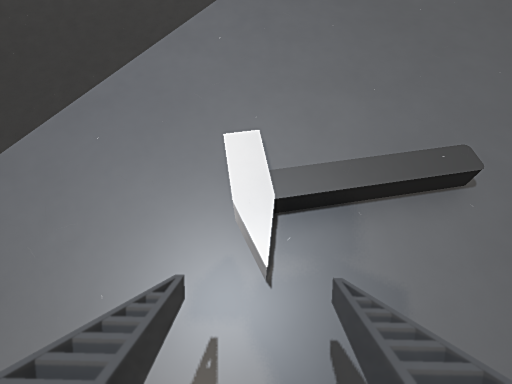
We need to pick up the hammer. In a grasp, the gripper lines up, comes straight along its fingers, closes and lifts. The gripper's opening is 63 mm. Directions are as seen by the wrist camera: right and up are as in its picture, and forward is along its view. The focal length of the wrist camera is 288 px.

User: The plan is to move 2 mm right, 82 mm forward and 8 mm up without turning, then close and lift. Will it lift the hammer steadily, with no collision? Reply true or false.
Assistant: false

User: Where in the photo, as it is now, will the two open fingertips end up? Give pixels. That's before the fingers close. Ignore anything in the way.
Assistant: (216, 238) and (304, 239)

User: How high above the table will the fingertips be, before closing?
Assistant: 8 mm

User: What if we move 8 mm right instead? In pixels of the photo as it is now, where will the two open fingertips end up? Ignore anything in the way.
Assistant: (202, 286) and (350, 290)

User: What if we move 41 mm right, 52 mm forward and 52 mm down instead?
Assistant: (272, 344) and (376, 346)

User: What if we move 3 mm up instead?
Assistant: (184, 279) and (332, 283)

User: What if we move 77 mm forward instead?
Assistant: (212, 250) and (302, 252)

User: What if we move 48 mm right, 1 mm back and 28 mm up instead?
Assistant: (295, 222) and (444, 225)

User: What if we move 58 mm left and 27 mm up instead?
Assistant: (50, 224) and (196, 227)
